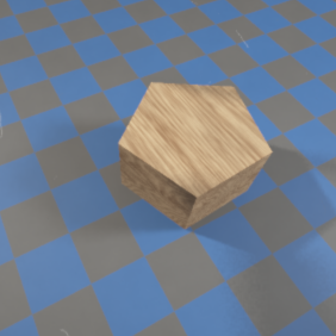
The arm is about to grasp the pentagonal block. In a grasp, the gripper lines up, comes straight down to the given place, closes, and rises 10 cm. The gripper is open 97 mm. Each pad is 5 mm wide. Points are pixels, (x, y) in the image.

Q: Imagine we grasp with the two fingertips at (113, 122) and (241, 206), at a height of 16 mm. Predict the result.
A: It's held firmly, and lifts cleanly.
